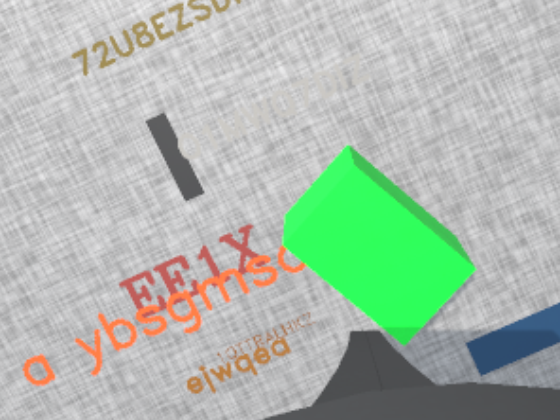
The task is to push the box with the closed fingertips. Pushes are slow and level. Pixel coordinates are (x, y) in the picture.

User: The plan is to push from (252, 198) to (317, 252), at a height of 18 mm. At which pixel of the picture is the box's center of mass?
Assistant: (374, 240)

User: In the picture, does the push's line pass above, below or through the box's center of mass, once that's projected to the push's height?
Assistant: Below it

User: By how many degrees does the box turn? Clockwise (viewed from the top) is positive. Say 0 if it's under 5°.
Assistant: -24
